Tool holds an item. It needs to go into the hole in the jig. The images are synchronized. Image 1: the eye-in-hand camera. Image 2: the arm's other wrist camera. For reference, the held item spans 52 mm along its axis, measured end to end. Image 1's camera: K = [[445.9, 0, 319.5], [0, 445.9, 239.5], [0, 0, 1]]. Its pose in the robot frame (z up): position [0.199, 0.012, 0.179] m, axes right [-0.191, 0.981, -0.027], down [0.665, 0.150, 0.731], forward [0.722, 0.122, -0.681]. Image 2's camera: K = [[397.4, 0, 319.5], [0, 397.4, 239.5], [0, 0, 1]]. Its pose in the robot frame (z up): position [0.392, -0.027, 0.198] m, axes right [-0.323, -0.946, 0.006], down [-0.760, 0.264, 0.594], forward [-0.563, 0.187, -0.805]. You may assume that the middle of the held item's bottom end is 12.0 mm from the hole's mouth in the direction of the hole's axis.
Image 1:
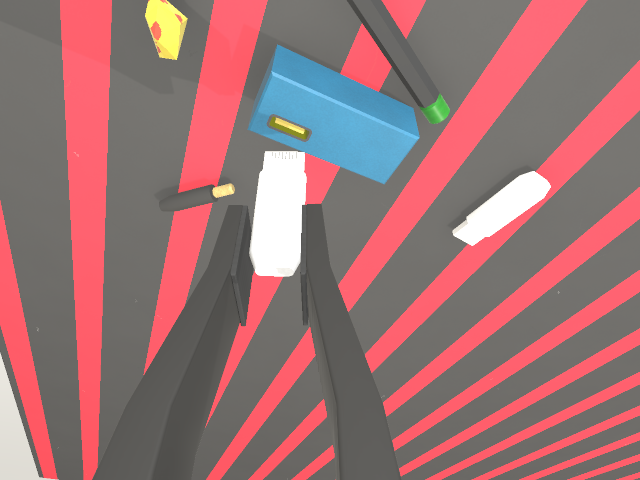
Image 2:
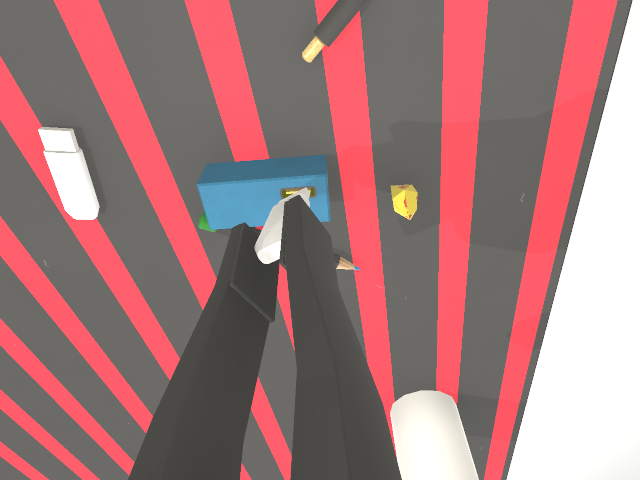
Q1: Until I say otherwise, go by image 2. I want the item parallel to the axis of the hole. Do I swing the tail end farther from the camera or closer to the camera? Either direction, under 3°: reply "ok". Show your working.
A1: If it were straight, the item would be seen about 31° from end-on
It's seen about 23° from end-on
Its tail end leans 31 - 23 = 8° closer to the camera, so its tip points farther from the camera
Answer: Farther
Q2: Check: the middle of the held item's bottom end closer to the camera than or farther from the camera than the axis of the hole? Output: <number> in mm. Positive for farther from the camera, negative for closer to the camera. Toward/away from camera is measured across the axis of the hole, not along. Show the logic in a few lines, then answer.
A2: Image 2: tip at (294,197), hole at (298,192)
Image 1: tip at (285,154), hole at (289,128)
Let g be the gap along the axis, d the offset away from image 2's camera, and s the offset to the right in image 2
s ≈ -1.6 mm
In image 2 it looks 2.4 mm out along the axis: 0.5 g + 0.87 d + 0.01 s = 2.4
In image 1 it looks 10.2 mm out along the axis: 0.55 g - 0.75 d - 0.38 s = 10.2
Solving: g = 11.9 mm, d = -4.1 mm
Answer: -4.1
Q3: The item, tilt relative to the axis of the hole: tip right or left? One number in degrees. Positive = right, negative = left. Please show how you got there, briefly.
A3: Tip at (294,197)
50 mm back along its center line: (275,249)
If it were straight, that would be at (288,266)
The difference has a component of 14.2 px left
At about 2.76 px/mm, that's 14.2 / 2.76 = 5.1 mm
Its tail end leans asin(5.1 / 50) = 6° that way, so its tip points right
Answer: 6
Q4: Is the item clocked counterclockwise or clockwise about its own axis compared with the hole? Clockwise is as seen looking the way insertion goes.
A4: Counterclockwise
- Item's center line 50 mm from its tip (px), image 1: (274,265)
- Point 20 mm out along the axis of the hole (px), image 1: (285,158)
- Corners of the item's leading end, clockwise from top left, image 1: (264,150), (304,151), (305,158), (265,158)
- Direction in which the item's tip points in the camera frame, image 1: [0.02, -0.84, 0.54]
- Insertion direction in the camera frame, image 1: [0.03, -0.73, 0.68]
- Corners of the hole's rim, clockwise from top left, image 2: (281,190), (313,187), (314,195), (282,198)
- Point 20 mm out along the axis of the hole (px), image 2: (296,214)
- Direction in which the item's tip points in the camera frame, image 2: [0.08, -0.47, 0.88]
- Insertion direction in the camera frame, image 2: [-0.01, -0.59, 0.80]
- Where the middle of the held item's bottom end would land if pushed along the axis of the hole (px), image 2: (295,185)
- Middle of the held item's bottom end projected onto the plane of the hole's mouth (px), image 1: (287,137)
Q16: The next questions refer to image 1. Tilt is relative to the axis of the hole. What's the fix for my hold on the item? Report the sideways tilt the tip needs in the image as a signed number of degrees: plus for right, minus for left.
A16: 2°
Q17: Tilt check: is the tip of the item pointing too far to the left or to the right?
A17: left
